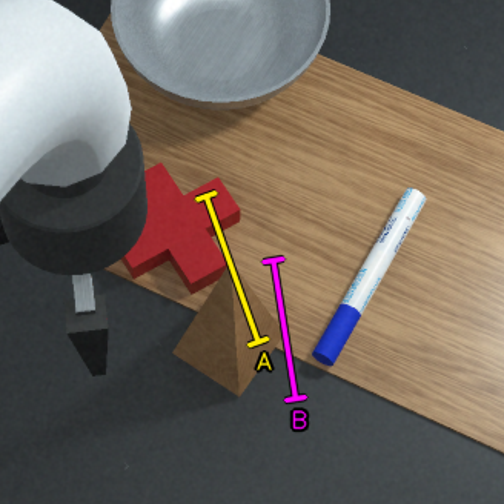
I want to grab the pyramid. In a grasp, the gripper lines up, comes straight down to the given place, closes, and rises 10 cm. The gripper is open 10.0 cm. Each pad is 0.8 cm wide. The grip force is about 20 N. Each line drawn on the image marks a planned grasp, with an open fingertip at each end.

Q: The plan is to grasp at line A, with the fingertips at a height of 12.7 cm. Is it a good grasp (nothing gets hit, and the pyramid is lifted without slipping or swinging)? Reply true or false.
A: true
